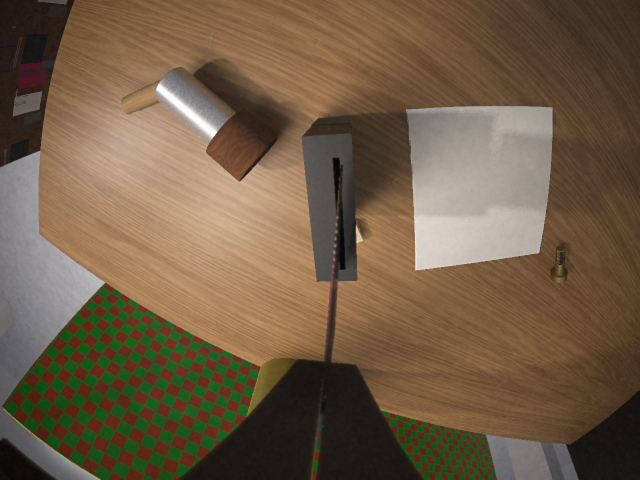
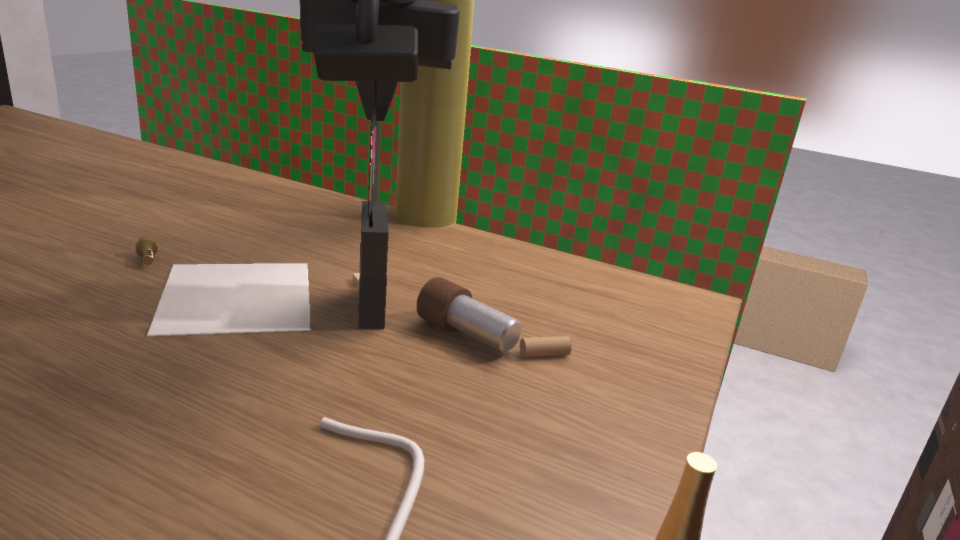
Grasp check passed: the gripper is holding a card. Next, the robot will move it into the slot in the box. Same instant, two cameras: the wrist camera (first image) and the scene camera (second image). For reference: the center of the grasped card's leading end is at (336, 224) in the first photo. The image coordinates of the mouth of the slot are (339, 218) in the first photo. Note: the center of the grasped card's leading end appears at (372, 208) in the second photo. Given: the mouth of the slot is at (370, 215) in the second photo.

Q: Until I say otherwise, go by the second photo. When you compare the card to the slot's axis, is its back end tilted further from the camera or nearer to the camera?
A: further

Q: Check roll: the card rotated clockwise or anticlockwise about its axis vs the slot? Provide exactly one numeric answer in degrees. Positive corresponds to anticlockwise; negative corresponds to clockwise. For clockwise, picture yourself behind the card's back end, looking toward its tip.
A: -8

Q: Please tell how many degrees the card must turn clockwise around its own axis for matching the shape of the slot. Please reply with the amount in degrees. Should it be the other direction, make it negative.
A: -8

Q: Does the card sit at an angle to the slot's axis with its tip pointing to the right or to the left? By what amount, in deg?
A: 0°

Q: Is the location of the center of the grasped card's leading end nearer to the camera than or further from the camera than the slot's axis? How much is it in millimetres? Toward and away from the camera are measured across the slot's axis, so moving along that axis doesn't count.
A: further, 0.1 mm
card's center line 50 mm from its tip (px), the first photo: (331, 301)
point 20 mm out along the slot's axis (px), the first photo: (338, 238)
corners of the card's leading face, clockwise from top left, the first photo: (340, 167), (342, 168), (333, 271), (331, 271)
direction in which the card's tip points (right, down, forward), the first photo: [0.07, -0.51, 0.86]
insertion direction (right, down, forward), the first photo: [0.07, -0.47, 0.88]
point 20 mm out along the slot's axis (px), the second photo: (371, 192)
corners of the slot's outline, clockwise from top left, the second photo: (368, 203), (372, 203), (372, 227), (369, 227)
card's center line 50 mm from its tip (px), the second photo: (374, 149)
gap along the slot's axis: 6.4 mm
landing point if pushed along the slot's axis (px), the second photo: (372, 215)
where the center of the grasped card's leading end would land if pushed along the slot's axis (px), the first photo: (337, 218)
